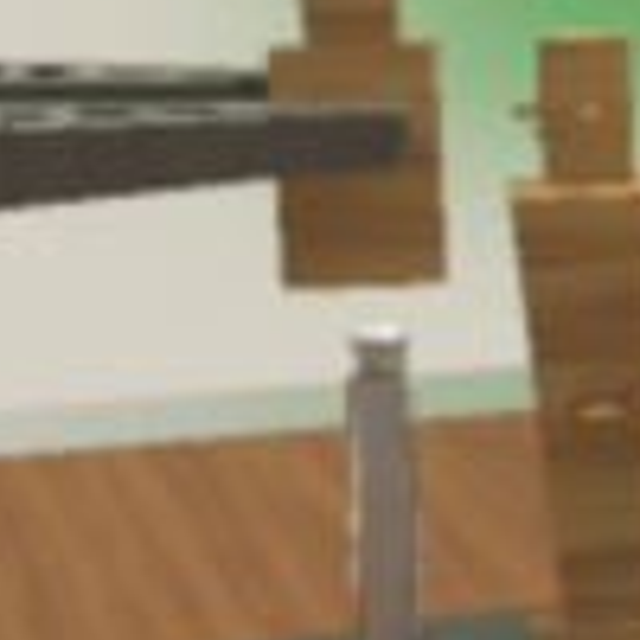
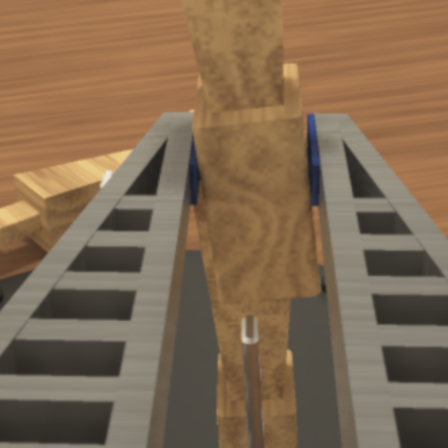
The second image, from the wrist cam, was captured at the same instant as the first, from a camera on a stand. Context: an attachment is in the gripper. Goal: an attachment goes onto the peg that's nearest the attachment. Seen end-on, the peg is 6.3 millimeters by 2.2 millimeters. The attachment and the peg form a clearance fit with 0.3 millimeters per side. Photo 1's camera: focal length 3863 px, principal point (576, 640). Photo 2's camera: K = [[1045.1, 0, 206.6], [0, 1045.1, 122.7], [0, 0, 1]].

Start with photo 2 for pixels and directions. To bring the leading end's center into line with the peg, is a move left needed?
yes

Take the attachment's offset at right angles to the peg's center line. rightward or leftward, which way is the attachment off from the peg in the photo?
rightward

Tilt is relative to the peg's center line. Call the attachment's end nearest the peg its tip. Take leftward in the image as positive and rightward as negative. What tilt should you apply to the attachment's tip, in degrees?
4.2°

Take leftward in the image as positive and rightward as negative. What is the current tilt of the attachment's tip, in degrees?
-4.2°
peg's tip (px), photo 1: (374, 371)
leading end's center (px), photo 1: (366, 283)
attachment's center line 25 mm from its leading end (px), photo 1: (351, 31)
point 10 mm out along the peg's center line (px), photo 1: (369, 274)
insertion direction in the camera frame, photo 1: [0.04, 0.97, 0.26]
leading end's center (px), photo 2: (269, 264)
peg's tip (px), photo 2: (249, 326)
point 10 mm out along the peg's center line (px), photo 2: (246, 261)
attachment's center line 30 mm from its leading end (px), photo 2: (241, 46)
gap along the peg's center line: 9.6 mm
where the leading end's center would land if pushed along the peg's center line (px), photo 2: (272, 326)
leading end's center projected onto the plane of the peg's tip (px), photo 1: (371, 376)

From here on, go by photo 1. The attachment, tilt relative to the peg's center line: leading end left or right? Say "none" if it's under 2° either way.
none
